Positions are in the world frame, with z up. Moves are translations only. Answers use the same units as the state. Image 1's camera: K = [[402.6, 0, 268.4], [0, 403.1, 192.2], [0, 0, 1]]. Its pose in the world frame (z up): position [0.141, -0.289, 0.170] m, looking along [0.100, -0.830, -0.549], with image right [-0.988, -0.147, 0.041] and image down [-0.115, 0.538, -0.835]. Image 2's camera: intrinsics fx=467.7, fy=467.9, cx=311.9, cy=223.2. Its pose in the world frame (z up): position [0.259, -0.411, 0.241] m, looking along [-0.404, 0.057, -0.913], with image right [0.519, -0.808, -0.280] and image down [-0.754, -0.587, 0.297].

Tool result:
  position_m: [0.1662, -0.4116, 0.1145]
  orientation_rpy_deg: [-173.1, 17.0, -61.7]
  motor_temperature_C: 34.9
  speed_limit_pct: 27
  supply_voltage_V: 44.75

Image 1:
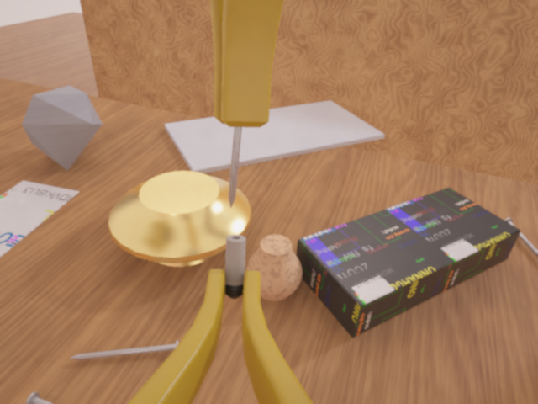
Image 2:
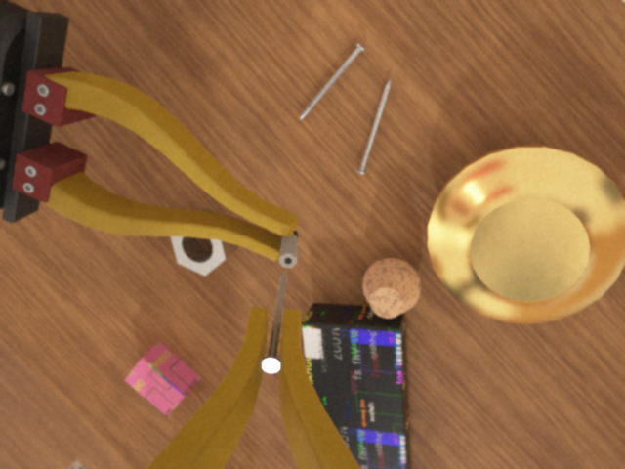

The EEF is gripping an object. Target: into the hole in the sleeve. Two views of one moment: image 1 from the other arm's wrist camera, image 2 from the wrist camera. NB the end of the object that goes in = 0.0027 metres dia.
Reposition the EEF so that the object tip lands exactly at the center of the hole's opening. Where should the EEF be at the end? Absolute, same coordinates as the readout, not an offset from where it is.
[0.1639, -0.4098, 0.1027]
